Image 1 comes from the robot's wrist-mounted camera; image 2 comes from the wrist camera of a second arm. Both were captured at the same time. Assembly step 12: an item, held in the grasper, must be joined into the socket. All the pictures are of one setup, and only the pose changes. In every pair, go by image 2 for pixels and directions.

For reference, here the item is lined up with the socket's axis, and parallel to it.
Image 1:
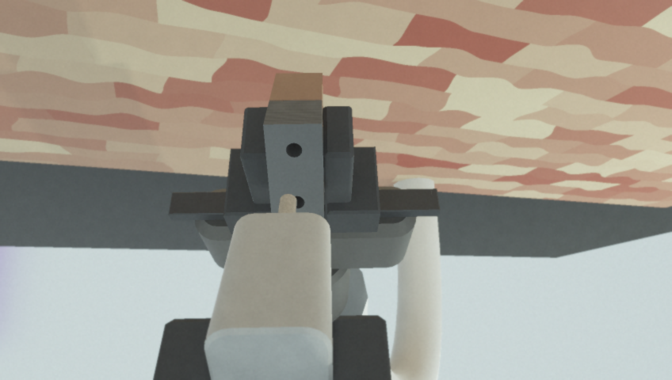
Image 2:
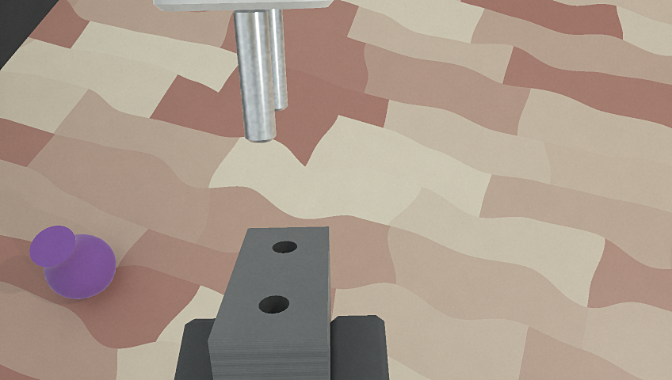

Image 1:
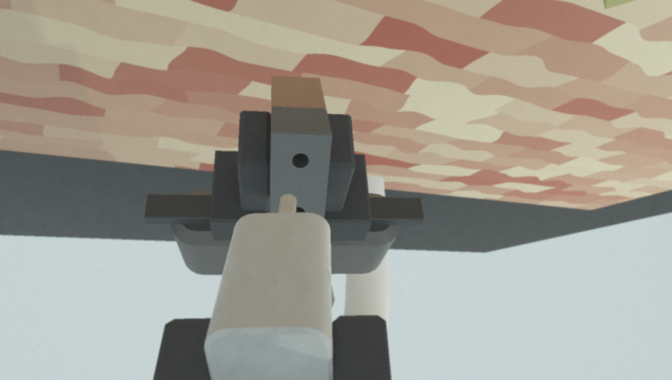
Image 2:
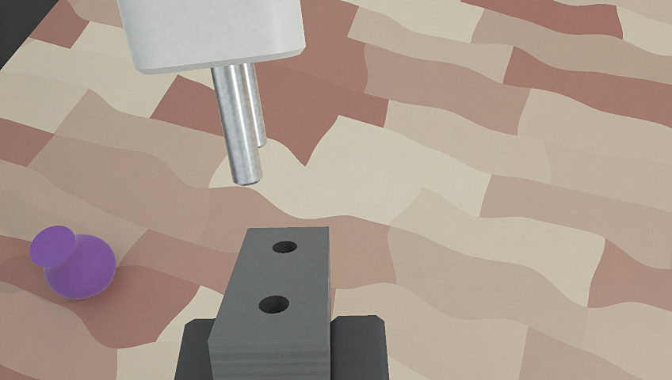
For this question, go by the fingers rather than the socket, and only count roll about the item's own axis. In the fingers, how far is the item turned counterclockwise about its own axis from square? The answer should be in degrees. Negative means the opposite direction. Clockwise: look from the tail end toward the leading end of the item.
0
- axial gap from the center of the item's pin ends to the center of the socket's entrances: 20.8 mm

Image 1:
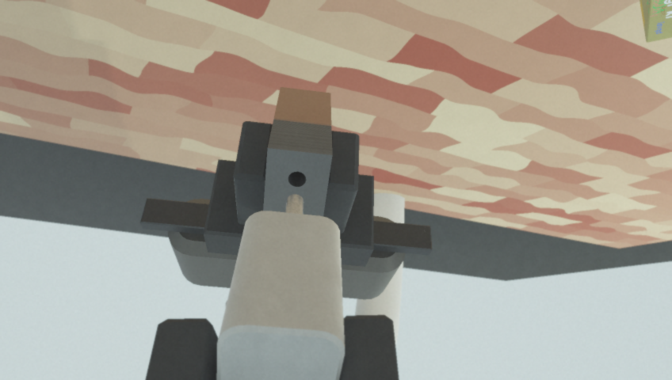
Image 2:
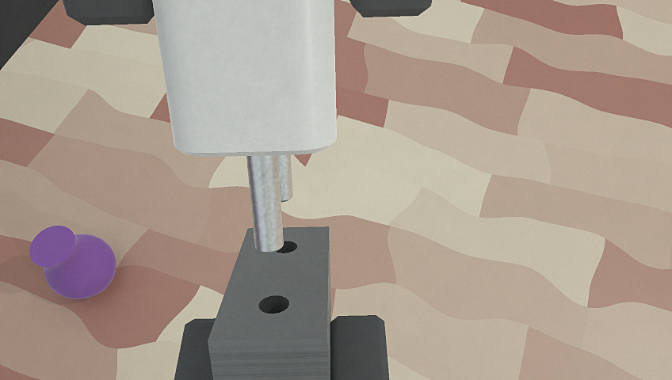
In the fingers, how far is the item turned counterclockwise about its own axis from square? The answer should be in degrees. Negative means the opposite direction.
-8
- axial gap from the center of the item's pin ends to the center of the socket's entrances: 10.3 mm

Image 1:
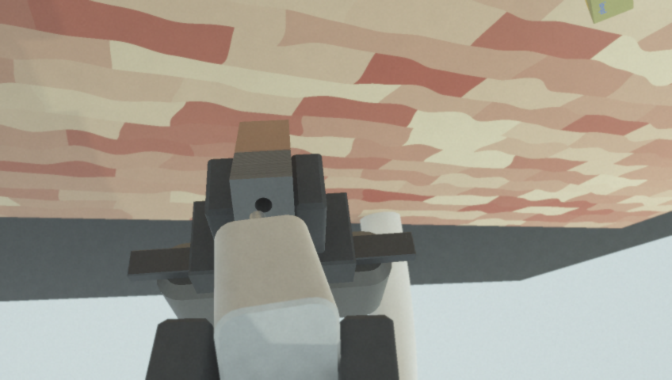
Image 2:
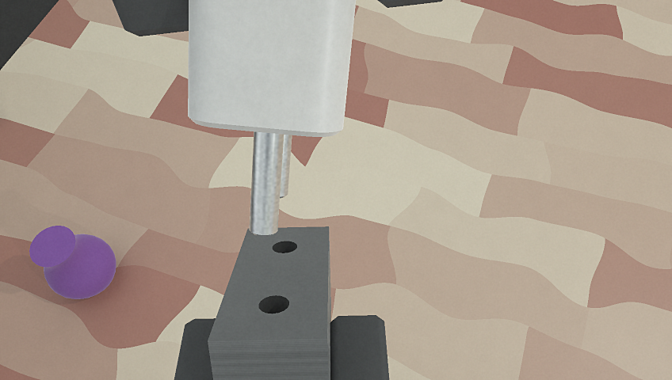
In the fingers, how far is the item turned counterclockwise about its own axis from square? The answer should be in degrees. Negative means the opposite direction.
+1
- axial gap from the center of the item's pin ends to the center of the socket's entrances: 10.9 mm

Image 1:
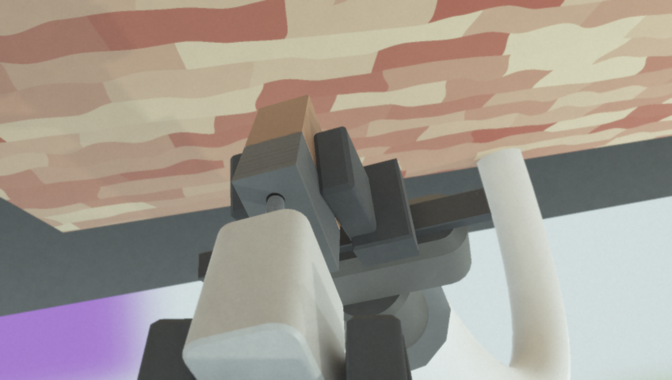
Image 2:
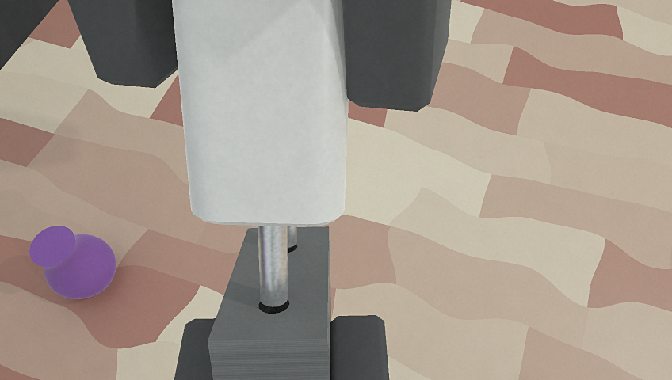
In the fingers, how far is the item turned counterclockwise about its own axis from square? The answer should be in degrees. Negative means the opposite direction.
+16
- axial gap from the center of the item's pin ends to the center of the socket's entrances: 0.6 mm

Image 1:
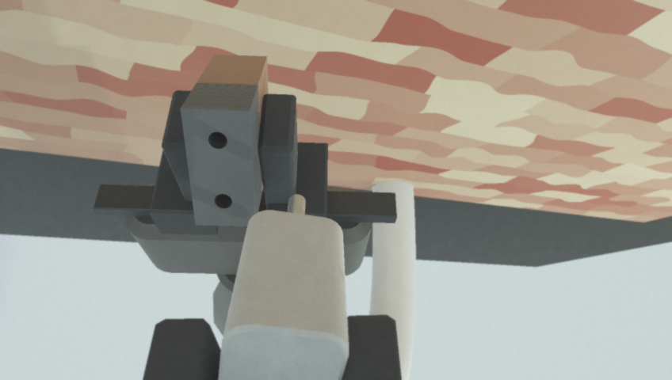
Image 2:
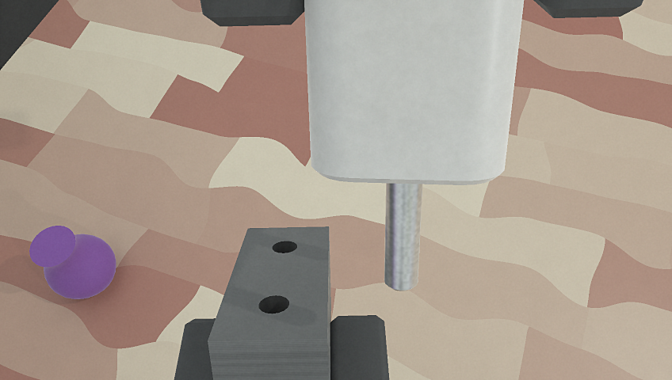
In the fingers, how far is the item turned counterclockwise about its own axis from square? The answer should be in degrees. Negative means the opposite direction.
-11
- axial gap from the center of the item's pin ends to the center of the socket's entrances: 10.4 mm
